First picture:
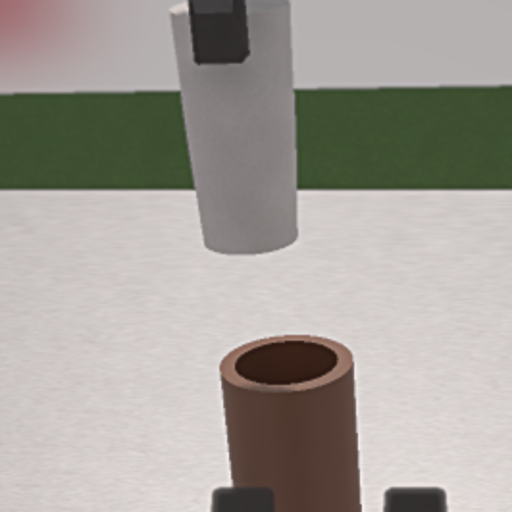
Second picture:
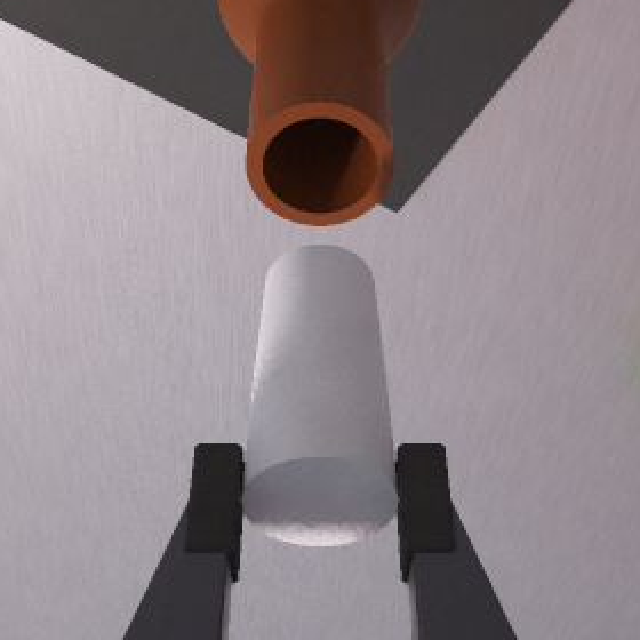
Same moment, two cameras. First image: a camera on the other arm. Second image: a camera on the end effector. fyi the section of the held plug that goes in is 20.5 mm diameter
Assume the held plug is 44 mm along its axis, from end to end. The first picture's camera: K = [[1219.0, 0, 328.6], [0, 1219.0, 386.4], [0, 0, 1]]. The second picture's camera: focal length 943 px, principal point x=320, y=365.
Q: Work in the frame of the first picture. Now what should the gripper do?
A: Shift the held plug 5 mm to the right and 1 mm toward the viewer. Then guide it straight in.
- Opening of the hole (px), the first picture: x=286, y=362
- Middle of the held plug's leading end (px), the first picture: x=250, y=238
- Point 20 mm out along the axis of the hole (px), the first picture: x=278, y=270
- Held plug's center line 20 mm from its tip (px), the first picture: x=241, y=138
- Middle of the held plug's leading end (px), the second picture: x=319, y=286
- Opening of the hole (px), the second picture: x=320, y=167
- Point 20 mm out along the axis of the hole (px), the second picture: x=320, y=237
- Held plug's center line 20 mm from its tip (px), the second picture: x=319, y=373
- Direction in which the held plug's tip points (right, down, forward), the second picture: [0.00, -0.74, 0.68]
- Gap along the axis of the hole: 27 mm
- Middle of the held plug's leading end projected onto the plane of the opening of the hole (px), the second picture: x=319, y=190
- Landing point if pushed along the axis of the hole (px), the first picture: x=262, y=362
